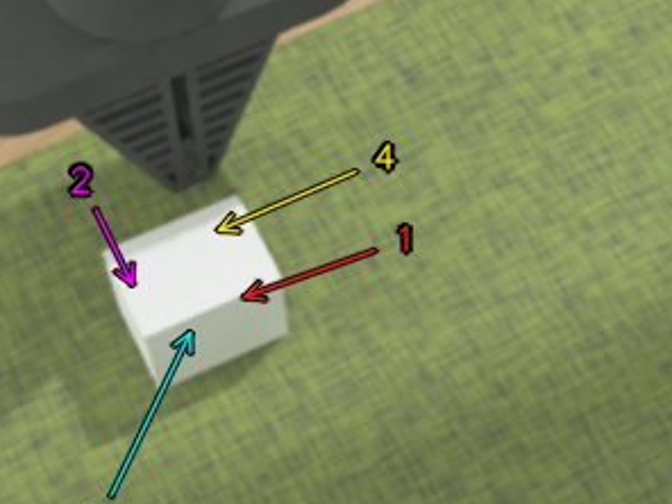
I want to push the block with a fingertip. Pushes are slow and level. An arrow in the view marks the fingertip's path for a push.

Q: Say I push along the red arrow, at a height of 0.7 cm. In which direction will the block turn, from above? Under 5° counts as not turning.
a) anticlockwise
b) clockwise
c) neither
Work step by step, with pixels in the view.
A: The push goes from (375, 250) to (244, 296).
In the view, it goes mostly left.
The center of mass is at (197, 293). Projected to the push's height, it's at (201, 311).
The push's line passes through the center of mass.
Pushing left, through the center of mass, slides it with almost no turn.
Answer: c
